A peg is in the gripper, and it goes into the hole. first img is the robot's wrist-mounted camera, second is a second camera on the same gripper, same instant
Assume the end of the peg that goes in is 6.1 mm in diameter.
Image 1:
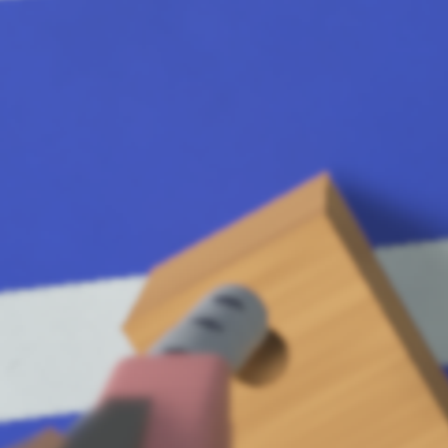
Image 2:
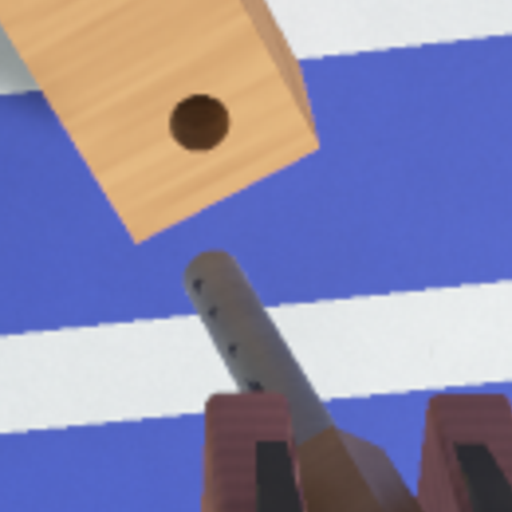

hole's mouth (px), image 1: (256, 355)
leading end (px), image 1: (235, 317)
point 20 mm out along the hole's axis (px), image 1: (244, 420)
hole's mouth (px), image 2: (199, 123)
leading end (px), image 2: (210, 275)
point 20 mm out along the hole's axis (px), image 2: (207, 199)
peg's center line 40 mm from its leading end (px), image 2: (322, 471)
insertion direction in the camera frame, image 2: [0.01, -0.56, 0.83]
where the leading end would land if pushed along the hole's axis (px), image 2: (203, 199)
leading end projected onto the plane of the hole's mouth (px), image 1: (248, 268)
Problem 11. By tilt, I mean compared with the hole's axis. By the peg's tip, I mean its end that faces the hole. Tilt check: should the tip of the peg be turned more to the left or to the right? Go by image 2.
right
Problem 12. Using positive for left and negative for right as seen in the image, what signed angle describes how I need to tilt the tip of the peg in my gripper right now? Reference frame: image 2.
-11.1°
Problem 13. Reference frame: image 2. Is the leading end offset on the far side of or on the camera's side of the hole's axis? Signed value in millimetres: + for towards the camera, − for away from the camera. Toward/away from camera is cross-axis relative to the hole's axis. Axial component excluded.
-8.9
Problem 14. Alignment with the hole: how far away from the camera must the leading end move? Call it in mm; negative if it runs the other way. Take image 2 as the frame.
-8.9
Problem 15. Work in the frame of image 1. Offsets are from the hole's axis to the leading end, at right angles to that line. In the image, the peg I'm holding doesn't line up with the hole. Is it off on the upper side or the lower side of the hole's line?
upper
